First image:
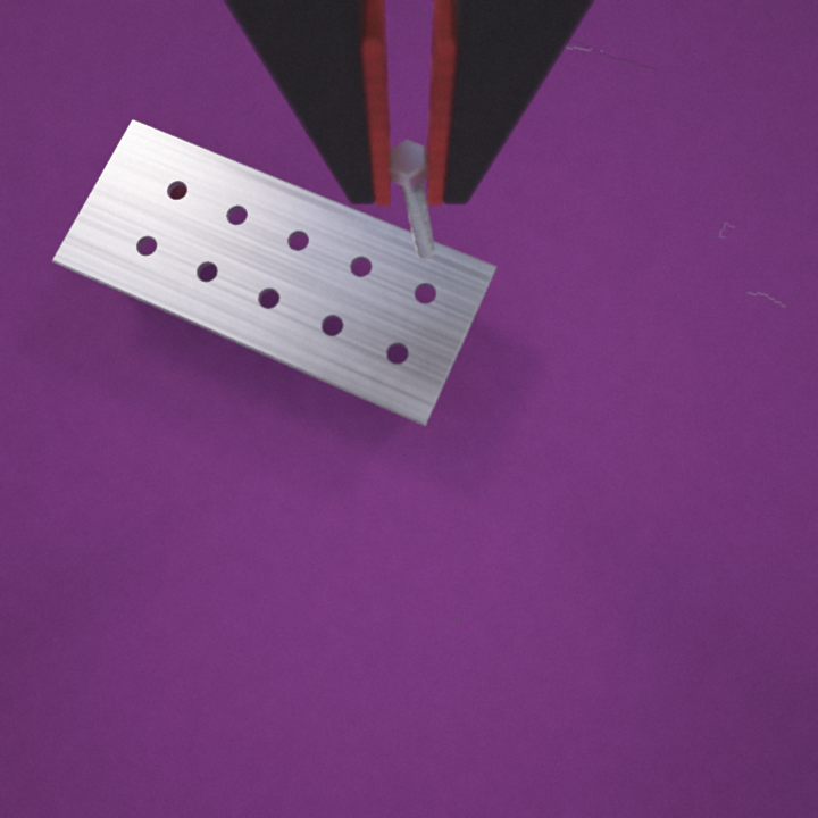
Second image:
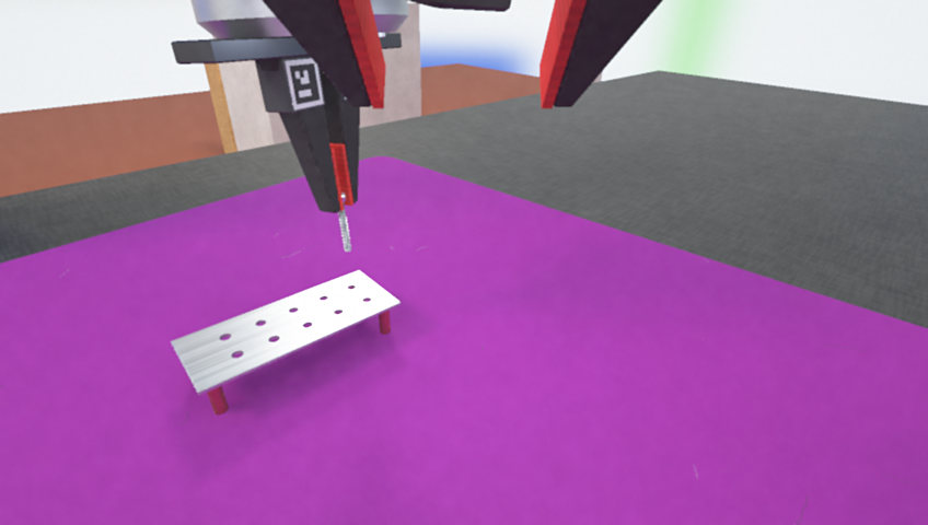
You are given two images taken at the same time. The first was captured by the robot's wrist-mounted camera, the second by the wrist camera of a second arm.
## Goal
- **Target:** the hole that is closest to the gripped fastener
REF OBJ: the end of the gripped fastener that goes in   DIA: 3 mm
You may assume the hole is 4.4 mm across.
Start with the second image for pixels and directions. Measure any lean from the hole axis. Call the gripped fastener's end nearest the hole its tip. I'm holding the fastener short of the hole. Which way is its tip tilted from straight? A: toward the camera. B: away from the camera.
B

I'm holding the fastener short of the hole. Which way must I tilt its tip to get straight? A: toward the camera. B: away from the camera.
A

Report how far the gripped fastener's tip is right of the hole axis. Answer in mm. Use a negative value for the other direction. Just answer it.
0.3

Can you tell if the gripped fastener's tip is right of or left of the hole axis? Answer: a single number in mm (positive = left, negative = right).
-0.3

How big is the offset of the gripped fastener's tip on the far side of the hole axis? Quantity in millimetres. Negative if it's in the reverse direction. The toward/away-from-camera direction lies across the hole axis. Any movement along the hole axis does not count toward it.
0.2
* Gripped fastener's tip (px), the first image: [425, 251]
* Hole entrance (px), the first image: [425, 293]
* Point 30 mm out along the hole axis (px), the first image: [422, 219]
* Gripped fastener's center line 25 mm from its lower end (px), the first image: [408, 166]
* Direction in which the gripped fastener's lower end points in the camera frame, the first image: [0.11, 0.17, 0.98]
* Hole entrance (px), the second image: [351, 287]
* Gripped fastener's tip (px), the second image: [348, 250]
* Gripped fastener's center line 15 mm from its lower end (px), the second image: [343, 220]
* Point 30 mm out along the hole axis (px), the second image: [344, 228]
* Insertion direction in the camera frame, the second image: [-0.03, 0.86, 0.51]
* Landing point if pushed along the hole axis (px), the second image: [352, 286]
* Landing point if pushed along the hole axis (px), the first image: [427, 293]
